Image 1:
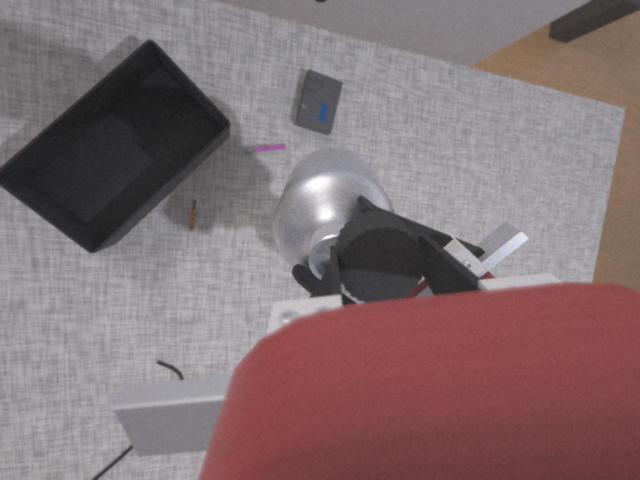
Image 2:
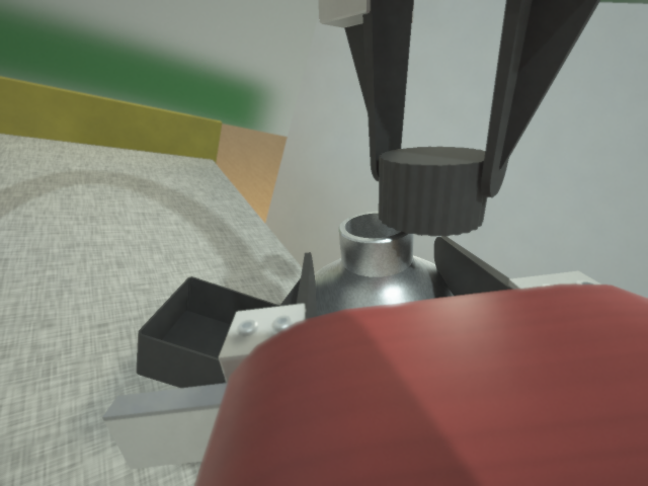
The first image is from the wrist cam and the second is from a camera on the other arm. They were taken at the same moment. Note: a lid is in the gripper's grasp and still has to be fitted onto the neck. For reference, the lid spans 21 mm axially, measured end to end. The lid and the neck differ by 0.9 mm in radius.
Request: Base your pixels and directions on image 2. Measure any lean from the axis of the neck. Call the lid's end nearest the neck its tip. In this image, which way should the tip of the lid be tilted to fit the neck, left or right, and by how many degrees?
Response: Right, 3 degrees

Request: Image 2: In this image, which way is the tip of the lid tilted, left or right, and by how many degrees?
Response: Left, 3 degrees

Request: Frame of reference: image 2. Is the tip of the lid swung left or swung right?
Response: It's swung left.

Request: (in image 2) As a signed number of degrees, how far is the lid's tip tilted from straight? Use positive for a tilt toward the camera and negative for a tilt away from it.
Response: +3°

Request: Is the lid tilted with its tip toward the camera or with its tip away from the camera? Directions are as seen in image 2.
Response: It's tilted 3° with its tip toward the camera.

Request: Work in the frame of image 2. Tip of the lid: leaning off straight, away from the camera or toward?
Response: Toward

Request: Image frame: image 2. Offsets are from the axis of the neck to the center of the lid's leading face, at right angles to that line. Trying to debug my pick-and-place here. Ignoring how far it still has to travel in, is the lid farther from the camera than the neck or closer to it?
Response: Closer

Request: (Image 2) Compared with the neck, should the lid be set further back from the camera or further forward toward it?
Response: Further back

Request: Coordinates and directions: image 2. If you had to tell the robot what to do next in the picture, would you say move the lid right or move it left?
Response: I'd say move it left.
